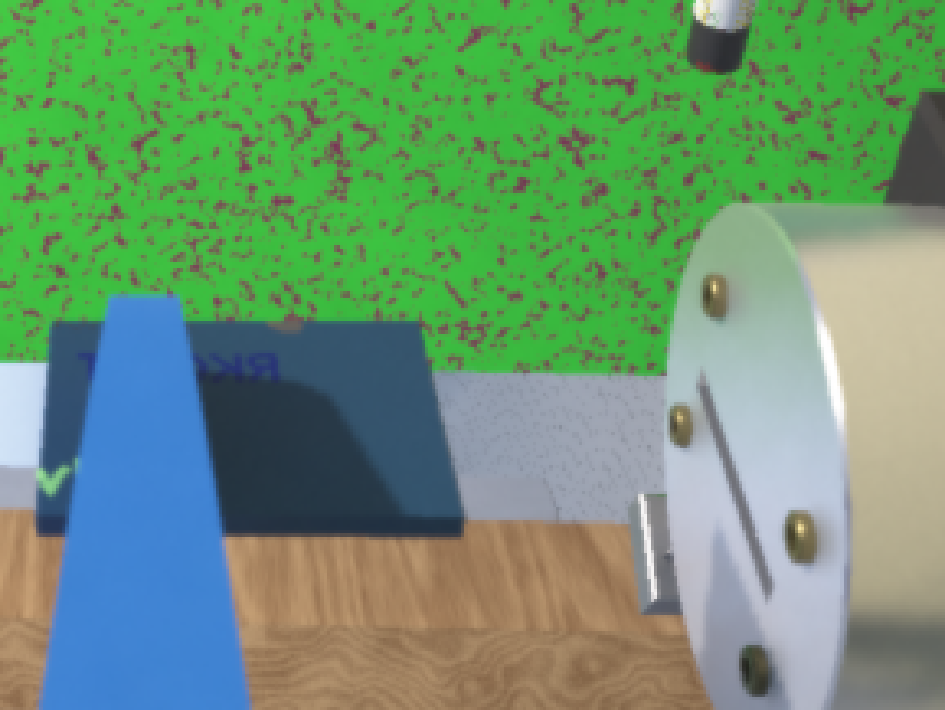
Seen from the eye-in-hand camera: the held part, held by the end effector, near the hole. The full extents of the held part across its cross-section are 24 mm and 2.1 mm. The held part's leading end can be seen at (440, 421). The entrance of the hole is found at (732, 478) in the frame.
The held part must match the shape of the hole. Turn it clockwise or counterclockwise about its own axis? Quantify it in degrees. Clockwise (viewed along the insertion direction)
Clockwise, 8 deg

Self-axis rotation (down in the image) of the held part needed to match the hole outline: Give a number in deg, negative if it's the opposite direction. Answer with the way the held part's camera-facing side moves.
8

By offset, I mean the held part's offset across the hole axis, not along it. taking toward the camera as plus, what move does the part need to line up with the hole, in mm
-13 mm

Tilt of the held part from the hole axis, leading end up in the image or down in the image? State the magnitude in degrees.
Up, 1 deg
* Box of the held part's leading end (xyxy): [418, 321, 466, 537]
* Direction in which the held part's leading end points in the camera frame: [1.00, 0.00, 0.00]
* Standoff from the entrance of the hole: 27 mm
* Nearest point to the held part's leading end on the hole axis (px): (419, 471)
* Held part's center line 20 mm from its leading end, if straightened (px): (192, 416)
